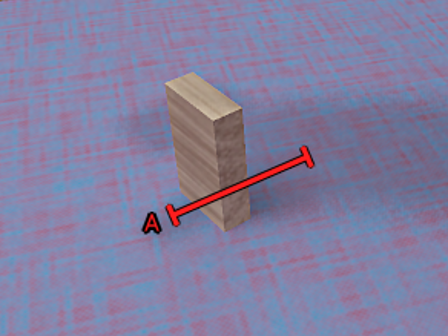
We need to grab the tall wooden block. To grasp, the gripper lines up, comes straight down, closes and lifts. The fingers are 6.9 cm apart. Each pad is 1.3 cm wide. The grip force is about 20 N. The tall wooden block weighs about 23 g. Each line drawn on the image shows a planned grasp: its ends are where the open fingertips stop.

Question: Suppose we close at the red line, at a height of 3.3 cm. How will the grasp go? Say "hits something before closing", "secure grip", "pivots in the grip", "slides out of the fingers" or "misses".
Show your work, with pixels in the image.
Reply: Open fingertips: (172, 215) and (307, 156)
Way in: clear.
Between the pads: nothing. They close 0.4 cm to the side of it.
Answer: misses
